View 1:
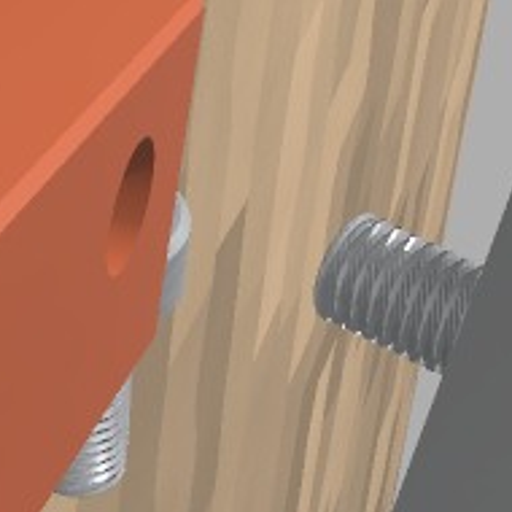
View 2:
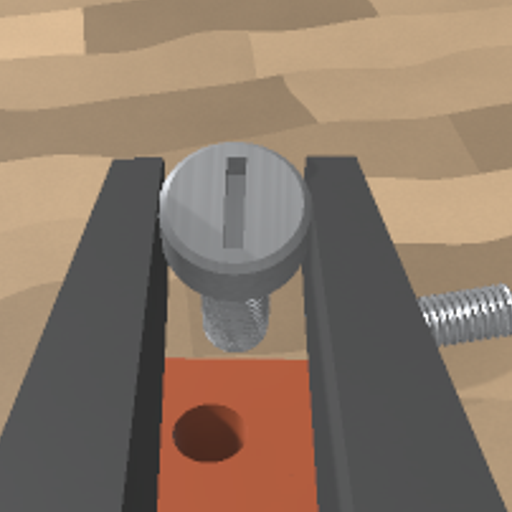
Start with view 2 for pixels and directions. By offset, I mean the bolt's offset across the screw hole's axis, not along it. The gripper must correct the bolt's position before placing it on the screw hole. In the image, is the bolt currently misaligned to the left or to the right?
To the right
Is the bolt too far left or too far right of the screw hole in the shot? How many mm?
Right, 3.9 mm
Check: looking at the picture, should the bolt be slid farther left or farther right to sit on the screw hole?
Farther left
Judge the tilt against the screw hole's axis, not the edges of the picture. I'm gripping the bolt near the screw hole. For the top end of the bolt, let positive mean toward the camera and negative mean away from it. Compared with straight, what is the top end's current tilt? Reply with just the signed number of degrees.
20
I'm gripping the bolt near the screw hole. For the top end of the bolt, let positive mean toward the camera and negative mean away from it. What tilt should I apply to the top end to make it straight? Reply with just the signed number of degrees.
-20
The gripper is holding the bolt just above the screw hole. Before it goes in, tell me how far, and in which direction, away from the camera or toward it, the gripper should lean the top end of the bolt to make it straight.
20 degrees, away from the camera
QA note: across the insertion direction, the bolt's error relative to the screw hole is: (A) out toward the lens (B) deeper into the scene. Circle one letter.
B
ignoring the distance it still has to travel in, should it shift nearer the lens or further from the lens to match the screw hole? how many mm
nearer the lens, 5.5 mm
